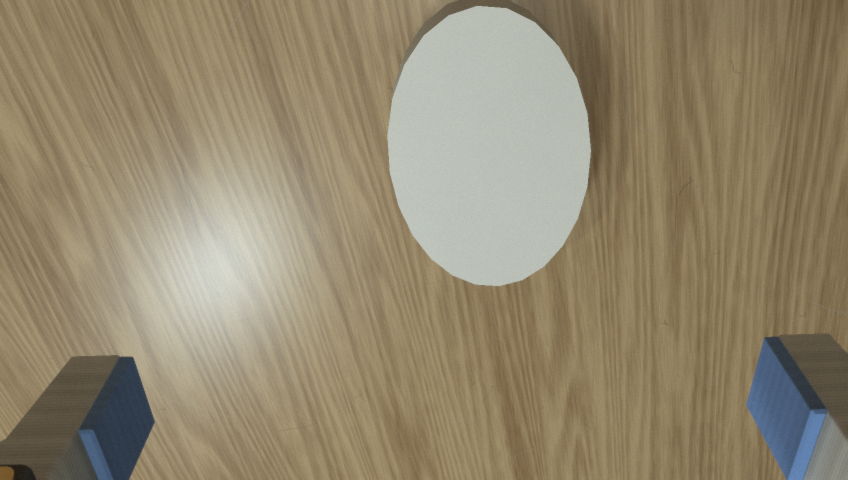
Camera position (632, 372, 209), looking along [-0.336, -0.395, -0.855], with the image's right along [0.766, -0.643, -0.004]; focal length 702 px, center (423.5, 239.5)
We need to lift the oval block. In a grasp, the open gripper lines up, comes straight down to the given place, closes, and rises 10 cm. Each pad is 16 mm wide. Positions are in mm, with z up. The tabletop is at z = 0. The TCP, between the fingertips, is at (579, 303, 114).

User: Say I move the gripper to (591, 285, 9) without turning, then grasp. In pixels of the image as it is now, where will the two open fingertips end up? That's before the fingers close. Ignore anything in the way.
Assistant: (329, 168) and (680, 155)

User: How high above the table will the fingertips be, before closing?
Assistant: 9 mm

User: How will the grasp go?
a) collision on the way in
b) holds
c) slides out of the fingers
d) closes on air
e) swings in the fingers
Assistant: b

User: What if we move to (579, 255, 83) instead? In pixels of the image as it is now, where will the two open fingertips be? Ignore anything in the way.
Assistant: (345, 411) and (793, 399)

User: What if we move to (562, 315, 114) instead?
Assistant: (32, 394) and (634, 376)

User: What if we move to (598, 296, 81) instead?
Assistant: (279, 258) and (790, 241)

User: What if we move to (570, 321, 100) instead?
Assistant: (65, 308) and (636, 289)

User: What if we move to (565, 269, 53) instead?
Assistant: (286, 329) and (676, 317)

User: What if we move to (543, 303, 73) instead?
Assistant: (110, 342) and (550, 328)
